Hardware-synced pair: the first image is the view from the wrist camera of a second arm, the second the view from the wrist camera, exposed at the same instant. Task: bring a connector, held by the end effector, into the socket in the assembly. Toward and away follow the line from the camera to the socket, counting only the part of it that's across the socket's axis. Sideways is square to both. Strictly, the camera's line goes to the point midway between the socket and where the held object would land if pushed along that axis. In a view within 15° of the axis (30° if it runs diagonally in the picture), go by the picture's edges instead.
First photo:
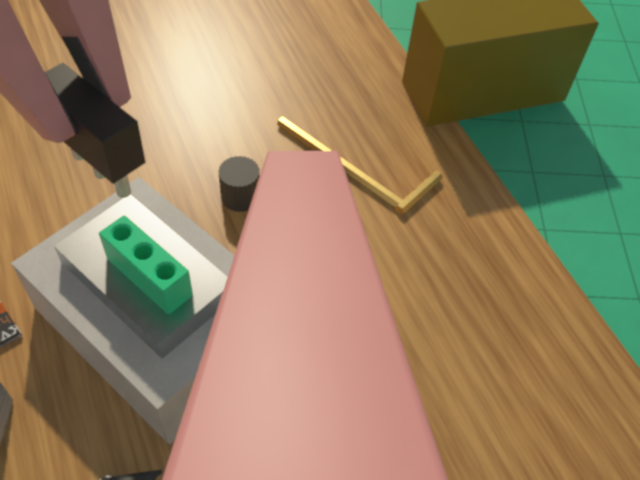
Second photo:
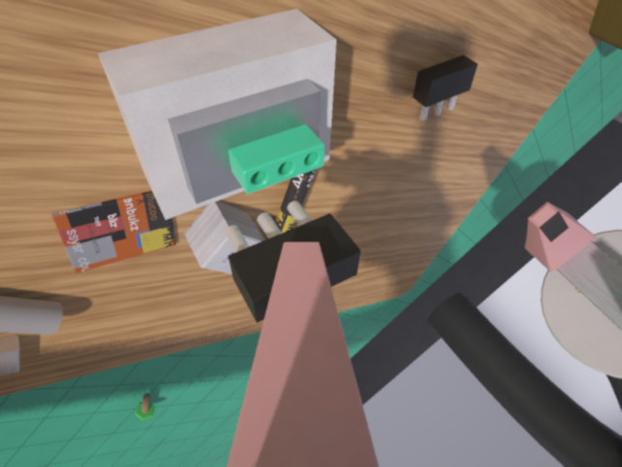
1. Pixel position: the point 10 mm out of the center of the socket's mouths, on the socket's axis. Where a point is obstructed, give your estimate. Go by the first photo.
(138, 234)
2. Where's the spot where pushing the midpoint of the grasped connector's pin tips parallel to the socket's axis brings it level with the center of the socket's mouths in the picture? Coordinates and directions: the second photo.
(238, 180)
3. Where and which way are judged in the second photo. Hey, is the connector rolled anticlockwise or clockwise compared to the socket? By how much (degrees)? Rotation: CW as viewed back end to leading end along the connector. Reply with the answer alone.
0.0°
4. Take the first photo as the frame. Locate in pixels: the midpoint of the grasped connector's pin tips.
(101, 173)
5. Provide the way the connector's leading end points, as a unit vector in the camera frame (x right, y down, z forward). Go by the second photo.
[-0.49, -0.66, 0.56]
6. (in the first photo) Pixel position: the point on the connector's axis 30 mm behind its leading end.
(83, 108)
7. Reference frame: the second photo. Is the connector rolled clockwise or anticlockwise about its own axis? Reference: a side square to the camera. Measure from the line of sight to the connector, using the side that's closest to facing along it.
clockwise
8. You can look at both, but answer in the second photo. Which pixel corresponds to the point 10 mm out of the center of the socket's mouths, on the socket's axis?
(298, 184)
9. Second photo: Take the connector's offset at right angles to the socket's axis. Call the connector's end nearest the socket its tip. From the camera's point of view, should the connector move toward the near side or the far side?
Toward the far side.
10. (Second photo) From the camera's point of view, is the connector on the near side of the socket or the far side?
The near side.
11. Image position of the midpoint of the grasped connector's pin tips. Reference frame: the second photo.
(263, 217)
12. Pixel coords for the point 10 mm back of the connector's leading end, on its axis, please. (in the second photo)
(275, 236)
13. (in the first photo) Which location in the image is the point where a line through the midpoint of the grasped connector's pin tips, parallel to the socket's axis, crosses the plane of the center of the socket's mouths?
(113, 214)
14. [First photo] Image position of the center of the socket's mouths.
(142, 251)
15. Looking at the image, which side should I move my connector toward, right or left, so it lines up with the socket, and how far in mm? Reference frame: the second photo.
Right, 18 mm
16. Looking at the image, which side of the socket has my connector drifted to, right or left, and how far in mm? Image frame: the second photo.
Left, 18 mm
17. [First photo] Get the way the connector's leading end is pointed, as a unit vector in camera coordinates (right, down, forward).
[-0.06, 0.60, 0.80]
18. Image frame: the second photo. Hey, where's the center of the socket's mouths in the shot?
(286, 169)
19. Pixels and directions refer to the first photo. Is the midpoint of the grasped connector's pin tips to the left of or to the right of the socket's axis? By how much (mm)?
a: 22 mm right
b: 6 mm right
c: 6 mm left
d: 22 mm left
c
